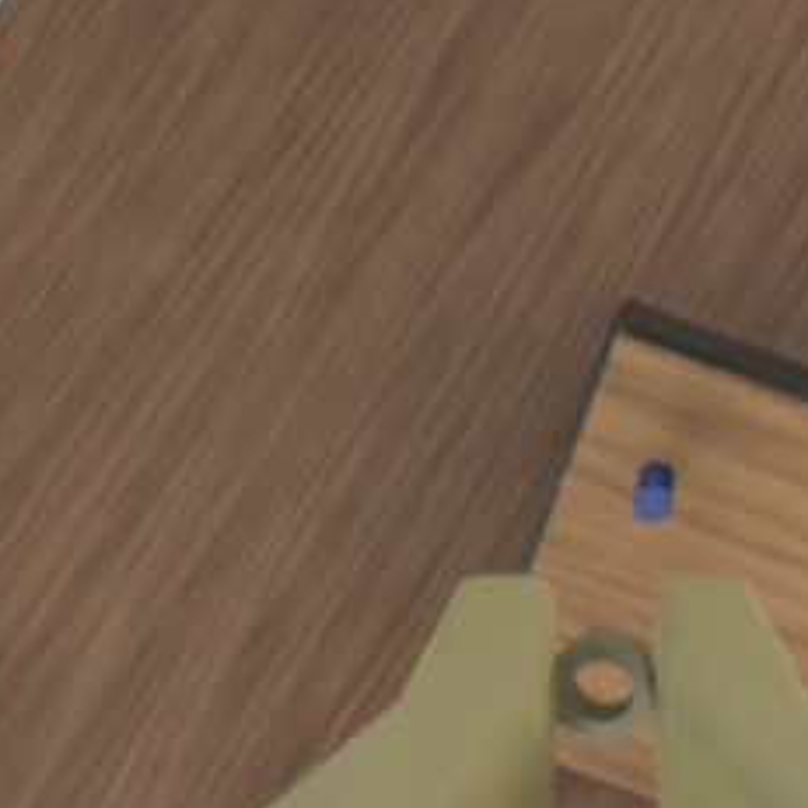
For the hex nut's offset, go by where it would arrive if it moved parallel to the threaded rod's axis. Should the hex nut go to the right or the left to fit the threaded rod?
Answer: It should go to the right.
